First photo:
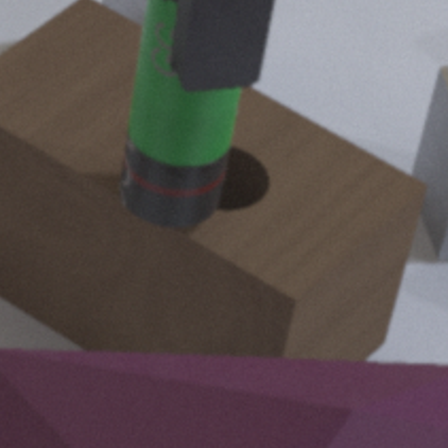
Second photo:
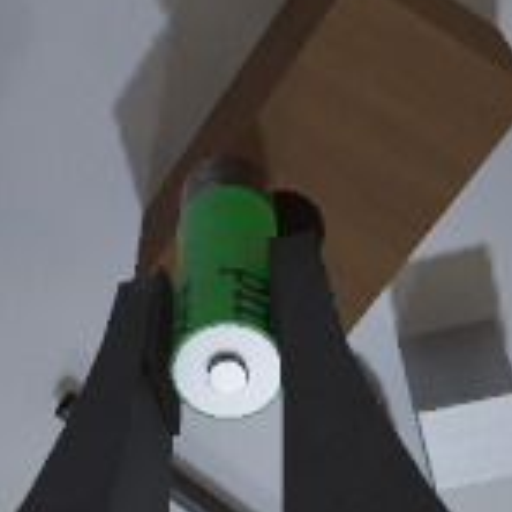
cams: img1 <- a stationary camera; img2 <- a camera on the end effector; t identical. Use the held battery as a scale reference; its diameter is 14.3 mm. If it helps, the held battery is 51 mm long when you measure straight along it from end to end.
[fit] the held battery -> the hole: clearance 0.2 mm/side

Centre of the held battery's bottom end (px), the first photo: x=168, y=195
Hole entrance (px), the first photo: x=219, y=176
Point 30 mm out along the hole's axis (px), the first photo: x=251, y=4
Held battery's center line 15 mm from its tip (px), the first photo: x=183, y=111
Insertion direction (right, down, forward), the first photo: [-0.08, 0.65, 0.76]
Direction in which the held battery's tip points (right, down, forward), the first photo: [-0.08, 0.65, 0.76]
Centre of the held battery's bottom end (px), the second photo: x=227, y=196
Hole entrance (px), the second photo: x=278, y=231
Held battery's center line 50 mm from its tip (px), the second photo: x=227, y=372
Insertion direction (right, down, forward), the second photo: [0.05, -0.44, 0.90]
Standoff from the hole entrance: 2.1 mm
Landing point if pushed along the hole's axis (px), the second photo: x=227, y=191
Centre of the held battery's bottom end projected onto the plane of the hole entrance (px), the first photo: x=166, y=206
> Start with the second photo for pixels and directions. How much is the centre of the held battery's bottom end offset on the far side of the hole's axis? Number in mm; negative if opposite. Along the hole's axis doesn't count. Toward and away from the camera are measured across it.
-7.4
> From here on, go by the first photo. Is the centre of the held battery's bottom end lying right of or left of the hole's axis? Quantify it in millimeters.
Left, 6.6 mm
